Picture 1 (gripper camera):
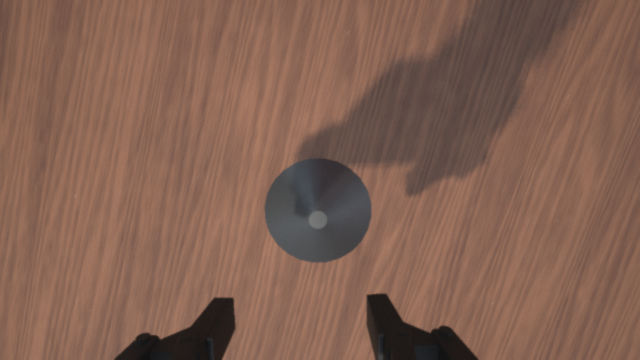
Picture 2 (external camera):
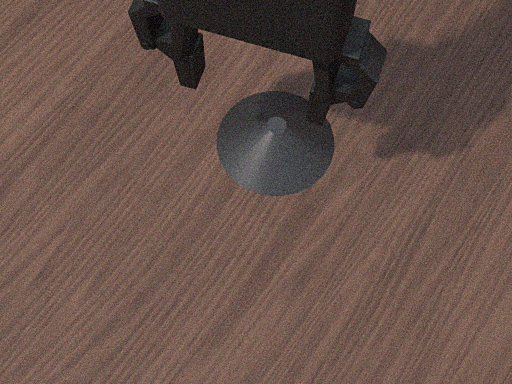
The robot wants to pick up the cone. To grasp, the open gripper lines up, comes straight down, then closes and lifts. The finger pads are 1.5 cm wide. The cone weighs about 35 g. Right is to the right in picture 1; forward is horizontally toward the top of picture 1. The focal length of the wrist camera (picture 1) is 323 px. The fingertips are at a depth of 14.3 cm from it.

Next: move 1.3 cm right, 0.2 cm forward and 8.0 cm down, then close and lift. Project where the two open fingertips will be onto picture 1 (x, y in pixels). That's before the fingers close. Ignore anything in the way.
[284, 246] and [369, 244]

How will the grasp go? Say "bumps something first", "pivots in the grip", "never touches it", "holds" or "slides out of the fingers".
slides out of the fingers
